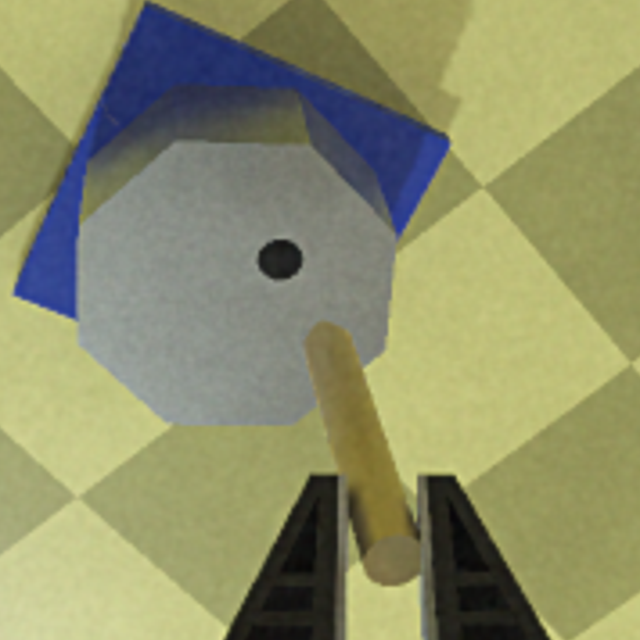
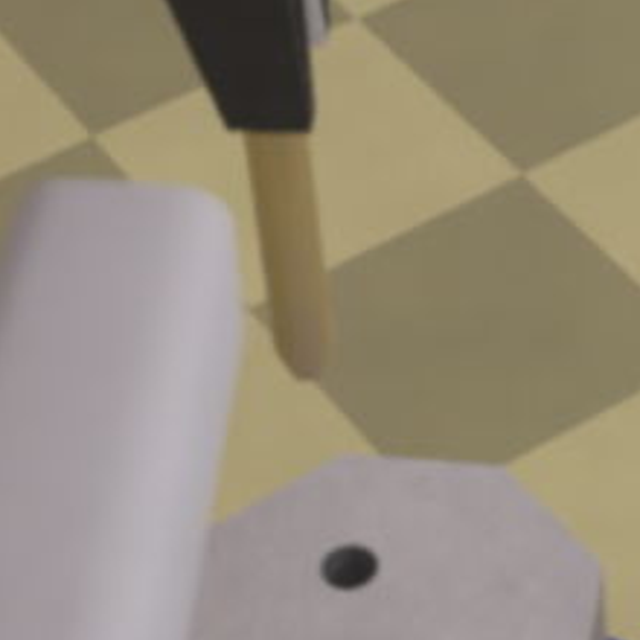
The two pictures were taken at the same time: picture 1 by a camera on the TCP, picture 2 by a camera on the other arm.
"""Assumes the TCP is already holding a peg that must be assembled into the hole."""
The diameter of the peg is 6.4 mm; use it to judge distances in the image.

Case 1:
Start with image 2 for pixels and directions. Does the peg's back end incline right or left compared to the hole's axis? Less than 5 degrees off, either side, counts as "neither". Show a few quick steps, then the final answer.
Leading end at (307, 369)
30 mm back along its center line: (277, 146)
If it were straight, that would be at (274, 155)
The difference has a component of 3.8 px right
At about 10.3 px/mm, that's 3.8 / 10.3 = 0.4 mm
Its back end leans asin(0.4 / 30) = 1° that way, so its leading end points left
Answer: neither
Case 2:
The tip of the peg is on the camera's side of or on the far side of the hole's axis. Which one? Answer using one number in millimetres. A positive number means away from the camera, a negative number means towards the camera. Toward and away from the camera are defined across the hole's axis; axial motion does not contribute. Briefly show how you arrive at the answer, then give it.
Image 2: leading end at (307, 369), hole at (349, 567)
Image 1: leading end at (324, 332), hole at (280, 259)
Let g be the gap along the axis, d the offset away from image 2's camera, and s the offset to the right in image 2
s ≈ -1.3 mm
In image 2 it looks 21.1 mm out along the axis: 0.65 g + 0.76 d = 21.1
In image 1 it looks 3.9 mm across the axis (right is positive): 0.99 d + 0.1 s = 3.9
Solving: g = 27.7 mm, d = 4.1 mm
Answer: 4.1
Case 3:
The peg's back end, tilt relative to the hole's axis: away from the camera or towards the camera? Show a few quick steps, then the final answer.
If it were straight, the peg would be seen about 45° from end-on
It's seen about 47° from end-on
Its back end leans 47 - 45 = 2° away from the camera, so its leading end points towards the camera
Answer: away
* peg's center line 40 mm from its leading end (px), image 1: (378, 509)
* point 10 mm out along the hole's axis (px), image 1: (285, 289)
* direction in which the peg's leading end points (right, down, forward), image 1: [-0.17, -0.37, 0.91]
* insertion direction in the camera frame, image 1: [-0.13, -0.37, 0.92]
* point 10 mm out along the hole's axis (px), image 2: (340, 507)
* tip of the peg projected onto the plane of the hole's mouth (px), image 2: (333, 542)
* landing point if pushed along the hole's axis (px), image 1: (305, 244)
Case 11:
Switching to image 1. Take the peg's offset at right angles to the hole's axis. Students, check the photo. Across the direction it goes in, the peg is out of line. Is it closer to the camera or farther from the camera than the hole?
Closer
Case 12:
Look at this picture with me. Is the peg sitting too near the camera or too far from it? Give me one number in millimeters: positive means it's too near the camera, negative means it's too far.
+1.6 mm
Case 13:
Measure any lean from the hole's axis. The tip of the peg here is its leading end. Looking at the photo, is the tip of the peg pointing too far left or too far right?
It's pointing too far left.
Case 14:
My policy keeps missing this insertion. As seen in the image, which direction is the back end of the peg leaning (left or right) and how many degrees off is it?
Right, 2 degrees
